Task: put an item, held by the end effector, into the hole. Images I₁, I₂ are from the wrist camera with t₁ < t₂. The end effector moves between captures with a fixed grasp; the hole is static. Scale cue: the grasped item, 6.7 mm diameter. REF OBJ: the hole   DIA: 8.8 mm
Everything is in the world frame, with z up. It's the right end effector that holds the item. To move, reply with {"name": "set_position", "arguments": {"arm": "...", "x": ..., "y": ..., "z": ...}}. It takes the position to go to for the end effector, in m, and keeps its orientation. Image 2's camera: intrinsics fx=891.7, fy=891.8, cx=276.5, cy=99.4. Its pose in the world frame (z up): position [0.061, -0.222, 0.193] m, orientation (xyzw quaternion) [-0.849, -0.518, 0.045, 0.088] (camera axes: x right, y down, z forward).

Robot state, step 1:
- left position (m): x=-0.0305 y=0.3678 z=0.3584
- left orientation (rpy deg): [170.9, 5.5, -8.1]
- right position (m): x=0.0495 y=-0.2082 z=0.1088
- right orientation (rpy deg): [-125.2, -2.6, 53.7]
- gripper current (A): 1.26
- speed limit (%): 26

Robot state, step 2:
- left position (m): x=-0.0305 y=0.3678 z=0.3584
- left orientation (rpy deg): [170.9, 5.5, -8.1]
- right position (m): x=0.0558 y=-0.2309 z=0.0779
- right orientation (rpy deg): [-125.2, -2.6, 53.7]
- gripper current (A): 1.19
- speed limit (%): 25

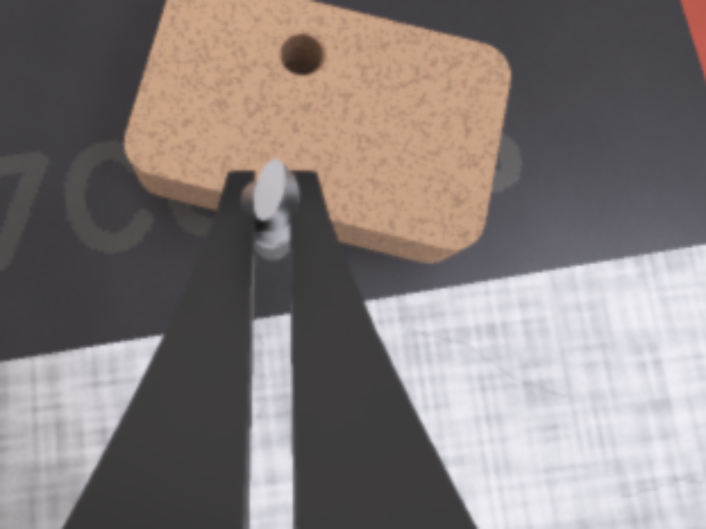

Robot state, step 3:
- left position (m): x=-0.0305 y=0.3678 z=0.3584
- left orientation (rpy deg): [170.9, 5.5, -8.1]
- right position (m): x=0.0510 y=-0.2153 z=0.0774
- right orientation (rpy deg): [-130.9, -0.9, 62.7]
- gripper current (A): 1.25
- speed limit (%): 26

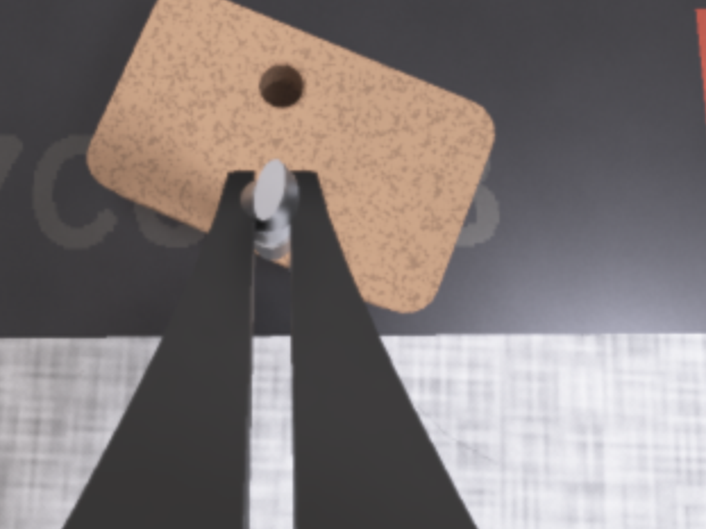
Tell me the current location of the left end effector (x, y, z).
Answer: x=-0.0305 y=0.3678 z=0.3584
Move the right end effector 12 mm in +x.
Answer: {"name": "set_position", "arguments": {"arm": "right", "x": 0.0630, "y": -0.2153, "z": 0.0774}}
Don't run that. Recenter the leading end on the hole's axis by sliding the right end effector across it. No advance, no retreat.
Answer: {"name": "set_position", "arguments": {"arm": "right", "x": 0.0247, "y": -0.1997, "z": 0.0774}}
